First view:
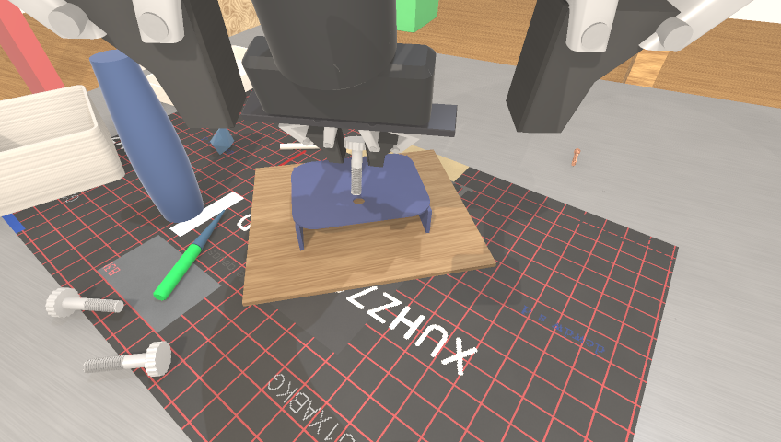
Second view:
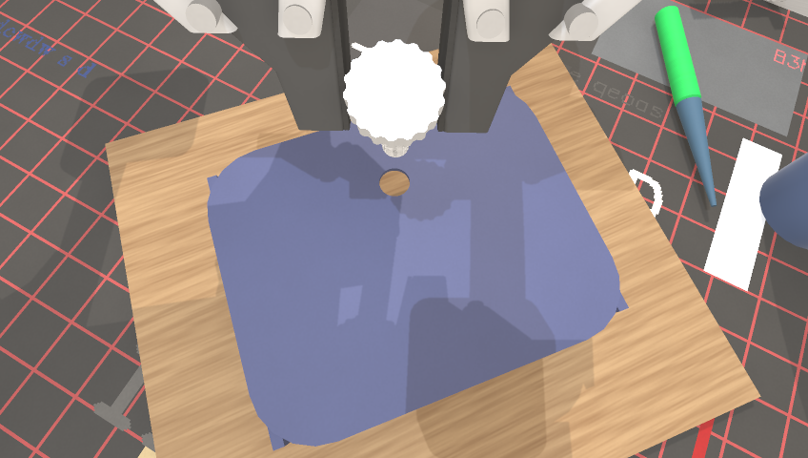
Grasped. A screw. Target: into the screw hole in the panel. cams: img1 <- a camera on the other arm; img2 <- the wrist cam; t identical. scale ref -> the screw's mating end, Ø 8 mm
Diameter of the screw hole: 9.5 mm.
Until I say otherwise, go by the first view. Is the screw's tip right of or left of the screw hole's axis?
left
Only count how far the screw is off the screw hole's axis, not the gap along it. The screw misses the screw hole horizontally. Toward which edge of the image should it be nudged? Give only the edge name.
right
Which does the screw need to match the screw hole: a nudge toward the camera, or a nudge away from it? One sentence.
It needs a nudge away from the camera.
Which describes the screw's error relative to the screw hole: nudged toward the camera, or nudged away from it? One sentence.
It's nudged toward the camera.
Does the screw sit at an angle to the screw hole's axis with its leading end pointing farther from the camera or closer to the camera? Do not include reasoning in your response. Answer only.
closer
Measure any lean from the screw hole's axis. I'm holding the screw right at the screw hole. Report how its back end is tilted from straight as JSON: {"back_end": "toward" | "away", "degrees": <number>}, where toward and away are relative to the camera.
{"back_end": "away", "degrees": 16}
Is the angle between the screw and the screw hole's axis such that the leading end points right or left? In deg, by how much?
left, 4°
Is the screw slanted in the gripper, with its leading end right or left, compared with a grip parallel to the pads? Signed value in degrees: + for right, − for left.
-1
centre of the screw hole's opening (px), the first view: x=358, y=200
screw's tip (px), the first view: x=356, y=193
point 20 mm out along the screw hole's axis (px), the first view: x=357, y=180
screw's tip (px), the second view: x=395, y=144
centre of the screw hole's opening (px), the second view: x=394, y=182
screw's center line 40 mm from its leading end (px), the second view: x=394, y=93
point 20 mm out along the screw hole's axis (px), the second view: x=394, y=149
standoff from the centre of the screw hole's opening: 12 mm
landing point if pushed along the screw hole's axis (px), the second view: x=395, y=163
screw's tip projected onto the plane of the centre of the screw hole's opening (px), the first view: x=356, y=205
